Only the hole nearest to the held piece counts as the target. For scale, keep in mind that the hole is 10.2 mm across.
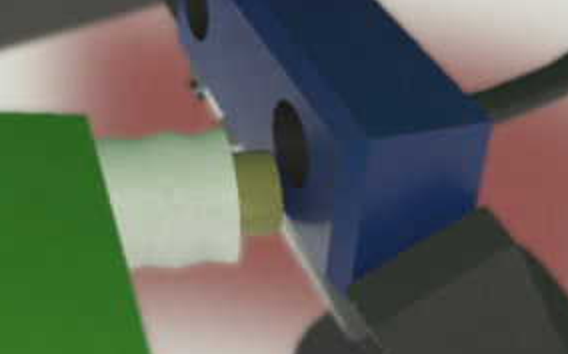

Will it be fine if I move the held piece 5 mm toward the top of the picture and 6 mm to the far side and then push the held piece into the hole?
No. That move goes the wrong way. Tilt the held piece's rear end 4° toward the bottom of the picture and 10° to the near side, pivoting on its tip. Move the held piece 5 mm toward the top of the picture and 6 mm to the near side. Then push it straight in.
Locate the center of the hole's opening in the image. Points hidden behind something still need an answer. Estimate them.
[290, 143]
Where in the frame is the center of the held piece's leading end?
[273, 191]
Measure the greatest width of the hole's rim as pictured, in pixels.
91 px
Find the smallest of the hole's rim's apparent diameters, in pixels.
33 px
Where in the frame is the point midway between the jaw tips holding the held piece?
[16, 192]
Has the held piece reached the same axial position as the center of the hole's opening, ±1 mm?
Yes
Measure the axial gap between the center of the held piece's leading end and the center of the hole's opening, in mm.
1 mm
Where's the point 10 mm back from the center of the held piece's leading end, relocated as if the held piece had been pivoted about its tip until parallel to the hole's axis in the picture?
[193, 204]
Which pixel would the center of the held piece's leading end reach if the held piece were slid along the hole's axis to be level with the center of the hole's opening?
[281, 189]
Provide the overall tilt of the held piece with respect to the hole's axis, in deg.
10°
